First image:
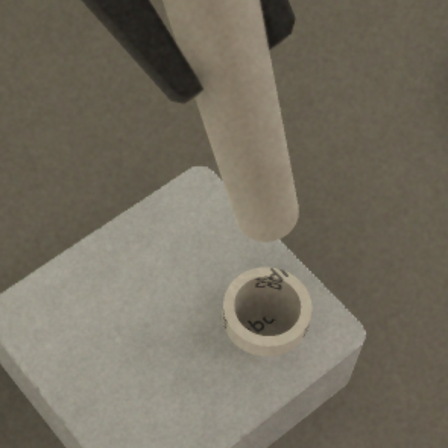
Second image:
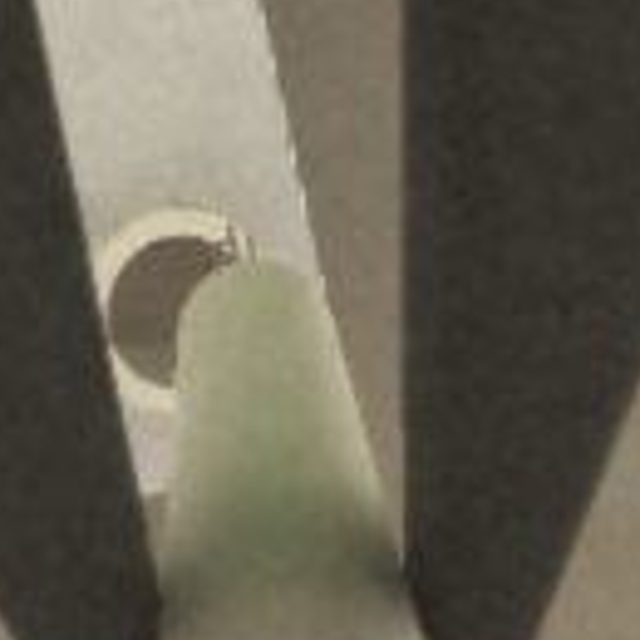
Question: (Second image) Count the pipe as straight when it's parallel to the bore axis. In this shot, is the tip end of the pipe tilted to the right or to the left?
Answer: It's tilted to the right.

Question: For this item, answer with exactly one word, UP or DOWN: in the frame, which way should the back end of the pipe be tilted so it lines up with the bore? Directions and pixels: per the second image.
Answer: UP

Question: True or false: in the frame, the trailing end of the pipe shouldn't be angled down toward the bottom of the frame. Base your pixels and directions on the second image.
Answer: True

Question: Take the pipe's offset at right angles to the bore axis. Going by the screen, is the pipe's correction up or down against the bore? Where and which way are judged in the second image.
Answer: The correction is down on the screen.

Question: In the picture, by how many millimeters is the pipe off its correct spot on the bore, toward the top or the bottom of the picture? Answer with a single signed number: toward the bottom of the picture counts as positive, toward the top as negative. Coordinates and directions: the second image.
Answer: -5 mm

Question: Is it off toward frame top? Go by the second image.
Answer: Yes

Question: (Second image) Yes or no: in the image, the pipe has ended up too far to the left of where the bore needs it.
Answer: Yes
